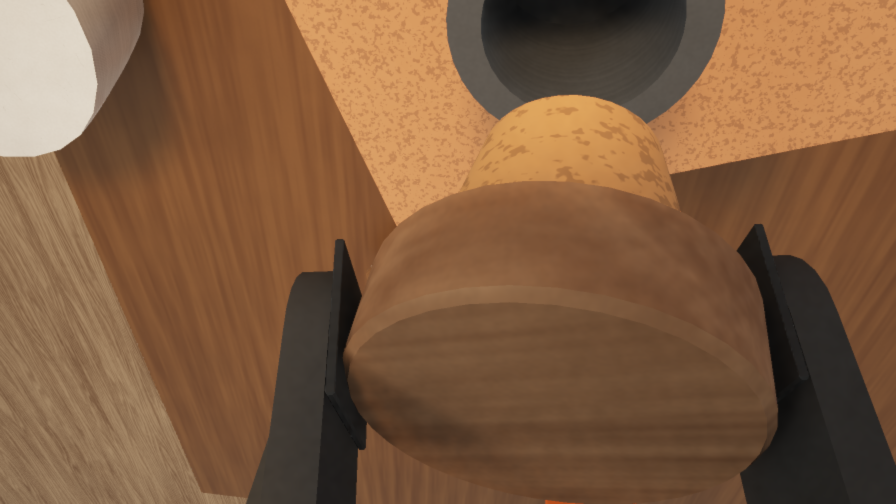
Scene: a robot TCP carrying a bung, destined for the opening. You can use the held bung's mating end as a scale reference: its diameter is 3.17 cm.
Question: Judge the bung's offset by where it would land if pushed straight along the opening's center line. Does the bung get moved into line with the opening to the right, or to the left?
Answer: right
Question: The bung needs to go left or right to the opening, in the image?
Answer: Right
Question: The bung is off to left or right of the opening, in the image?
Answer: Left
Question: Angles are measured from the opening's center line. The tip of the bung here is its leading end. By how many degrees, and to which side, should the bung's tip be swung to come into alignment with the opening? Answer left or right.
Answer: 6 degrees, left
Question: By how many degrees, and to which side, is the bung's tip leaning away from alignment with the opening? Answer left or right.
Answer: 6 degrees, right
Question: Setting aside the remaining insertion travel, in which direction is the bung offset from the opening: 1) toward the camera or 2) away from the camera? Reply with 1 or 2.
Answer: 2
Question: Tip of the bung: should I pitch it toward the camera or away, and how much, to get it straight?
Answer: Away, 7°
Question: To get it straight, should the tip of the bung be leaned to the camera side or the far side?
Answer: Lean it 7° to the far side.
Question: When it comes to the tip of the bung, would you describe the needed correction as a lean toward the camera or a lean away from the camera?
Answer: Away
